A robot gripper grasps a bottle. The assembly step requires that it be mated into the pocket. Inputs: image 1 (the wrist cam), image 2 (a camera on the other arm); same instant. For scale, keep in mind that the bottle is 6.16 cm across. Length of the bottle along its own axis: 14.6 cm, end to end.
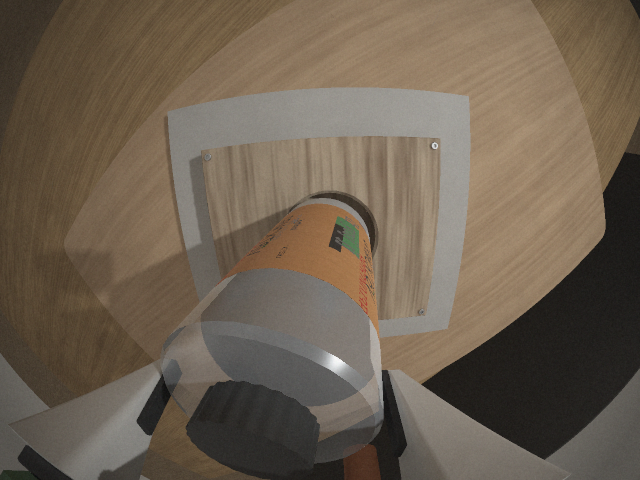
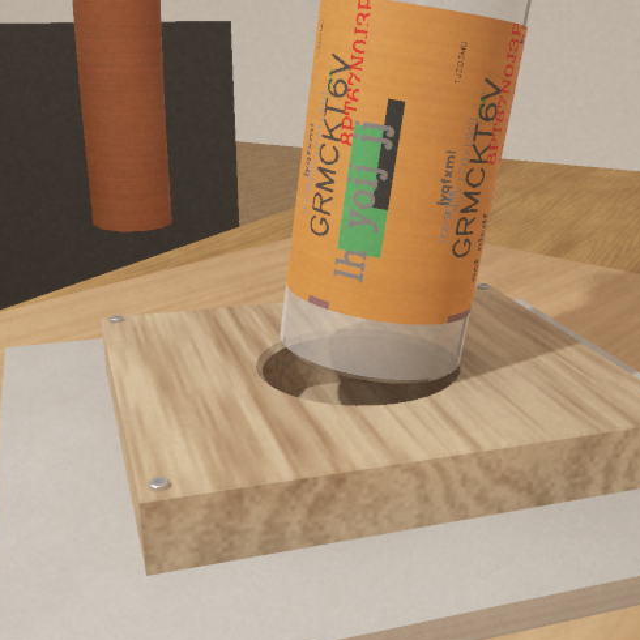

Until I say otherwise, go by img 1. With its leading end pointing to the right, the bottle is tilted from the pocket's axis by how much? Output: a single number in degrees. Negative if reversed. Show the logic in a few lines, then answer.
Leading end at (324, 241)
50 mm back along its center line: (312, 274)
If it were straight, that would be at (326, 275)
The difference has a component of 13.5 px to the left
At about 1.96 px/mm, that's 13.5 / 1.96 = 6.9 mm
Its back end leans asin(6.9 / 50) = 8° that way, so its leading end points to the right
=> +8

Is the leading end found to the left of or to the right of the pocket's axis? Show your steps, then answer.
Leading end at (324, 241), pocket at (329, 239)
Gap along the axis ≈ 4.1 mm
Pushed straight in, it lands at (324, 239)
Its miss has a component of 5.6 px to the left
Scale that way ≈ 1.43 px/mm
Offset = 5.6 / 1.43 = 3.9 mm
=> left
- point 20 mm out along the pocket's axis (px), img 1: (330, 250)
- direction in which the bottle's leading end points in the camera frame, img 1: [0.13, -0.33, 0.93]
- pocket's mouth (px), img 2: (358, 363)
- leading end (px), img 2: (369, 351)
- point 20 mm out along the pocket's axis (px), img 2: (359, 307)
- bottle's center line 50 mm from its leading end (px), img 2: (393, 204)
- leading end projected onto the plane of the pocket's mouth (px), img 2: (369, 362)

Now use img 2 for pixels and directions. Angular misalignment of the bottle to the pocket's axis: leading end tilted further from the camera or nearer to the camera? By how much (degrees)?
nearer, 2°

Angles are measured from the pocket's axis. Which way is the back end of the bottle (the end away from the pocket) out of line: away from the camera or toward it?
Away from the camera

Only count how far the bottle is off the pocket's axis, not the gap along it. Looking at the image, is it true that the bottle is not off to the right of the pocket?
No
